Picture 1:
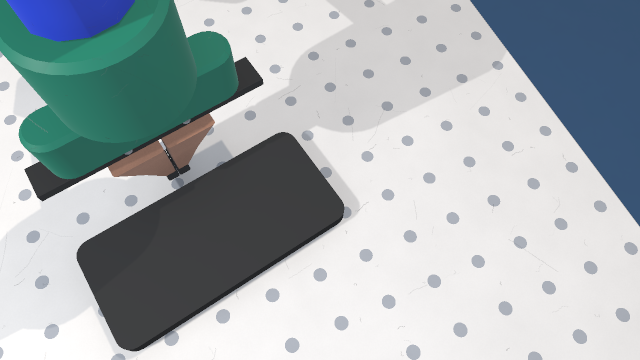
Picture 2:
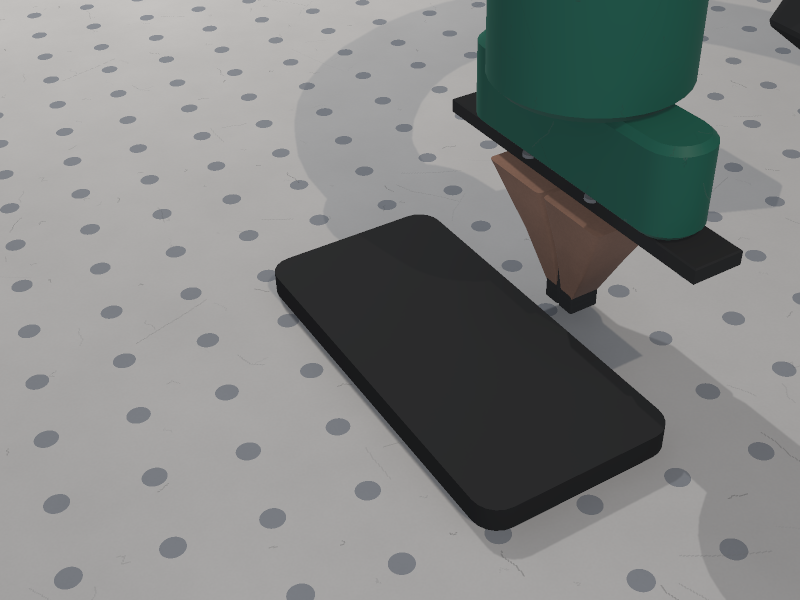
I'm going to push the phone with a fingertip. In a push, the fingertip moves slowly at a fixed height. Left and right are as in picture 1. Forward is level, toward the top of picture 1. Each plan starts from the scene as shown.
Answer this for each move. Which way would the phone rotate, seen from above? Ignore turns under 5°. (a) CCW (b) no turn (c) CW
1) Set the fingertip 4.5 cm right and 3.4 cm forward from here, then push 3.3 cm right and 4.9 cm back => c
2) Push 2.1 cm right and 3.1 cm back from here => b
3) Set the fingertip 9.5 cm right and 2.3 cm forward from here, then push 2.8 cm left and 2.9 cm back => b
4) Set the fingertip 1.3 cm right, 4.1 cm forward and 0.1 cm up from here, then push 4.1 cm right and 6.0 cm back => c
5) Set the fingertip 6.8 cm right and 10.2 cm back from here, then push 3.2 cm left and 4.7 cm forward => b
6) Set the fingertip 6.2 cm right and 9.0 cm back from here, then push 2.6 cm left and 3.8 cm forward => b
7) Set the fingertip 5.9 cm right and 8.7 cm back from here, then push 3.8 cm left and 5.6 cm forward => b
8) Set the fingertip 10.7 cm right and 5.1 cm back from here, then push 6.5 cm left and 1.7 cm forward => a
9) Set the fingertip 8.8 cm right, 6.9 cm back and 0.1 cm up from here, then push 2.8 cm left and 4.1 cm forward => a
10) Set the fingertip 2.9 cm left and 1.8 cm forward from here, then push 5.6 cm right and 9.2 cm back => a
